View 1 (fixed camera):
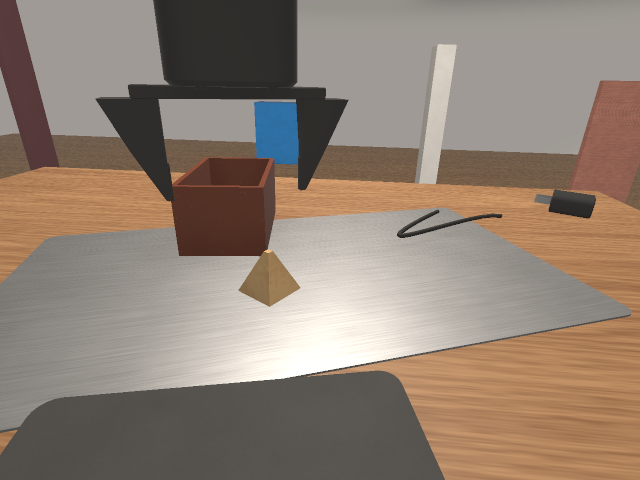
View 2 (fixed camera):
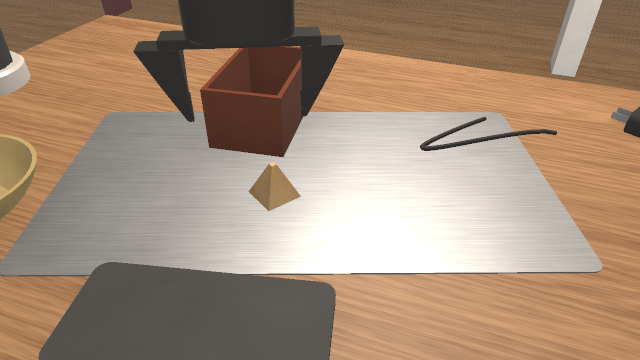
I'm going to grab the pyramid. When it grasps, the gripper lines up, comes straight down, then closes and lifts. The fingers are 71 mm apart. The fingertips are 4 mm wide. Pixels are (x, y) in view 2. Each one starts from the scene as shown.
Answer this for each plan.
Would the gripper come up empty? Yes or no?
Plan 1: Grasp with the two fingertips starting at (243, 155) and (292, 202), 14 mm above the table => No
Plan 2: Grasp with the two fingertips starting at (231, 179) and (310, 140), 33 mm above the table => Yes
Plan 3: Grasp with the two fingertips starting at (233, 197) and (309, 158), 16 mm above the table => No
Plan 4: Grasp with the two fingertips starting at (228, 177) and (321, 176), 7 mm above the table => Yes
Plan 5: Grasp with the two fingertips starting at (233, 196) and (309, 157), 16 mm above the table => No
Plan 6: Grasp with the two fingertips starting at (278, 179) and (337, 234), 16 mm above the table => Yes
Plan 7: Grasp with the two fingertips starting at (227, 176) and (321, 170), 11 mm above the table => Yes
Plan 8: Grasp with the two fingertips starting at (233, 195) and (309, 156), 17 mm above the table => No
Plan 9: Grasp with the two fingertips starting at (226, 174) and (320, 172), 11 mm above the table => Yes
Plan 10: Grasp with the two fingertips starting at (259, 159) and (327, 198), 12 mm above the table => Yes
